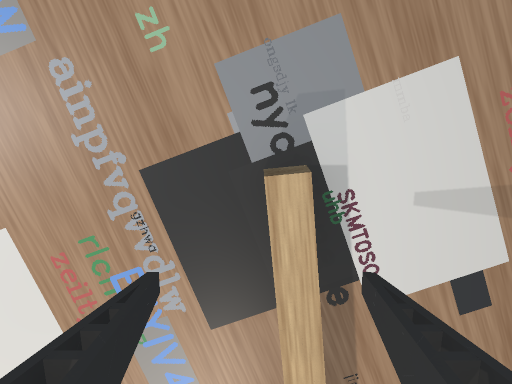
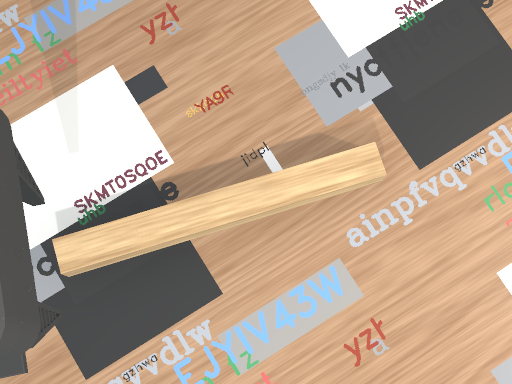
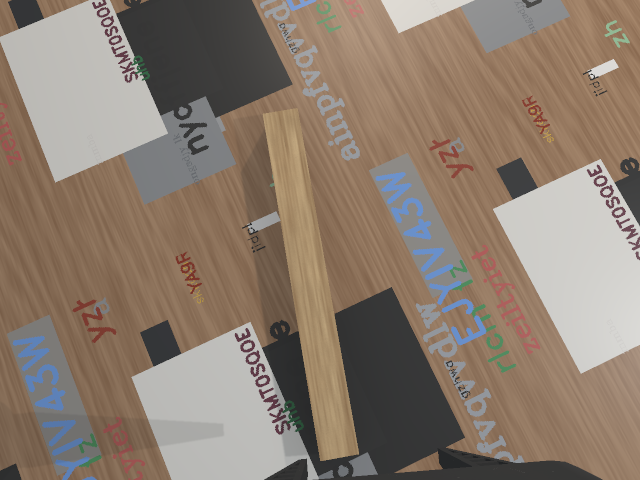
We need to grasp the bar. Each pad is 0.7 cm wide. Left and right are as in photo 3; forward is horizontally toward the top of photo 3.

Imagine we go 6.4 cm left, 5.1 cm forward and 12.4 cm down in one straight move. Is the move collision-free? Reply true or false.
false
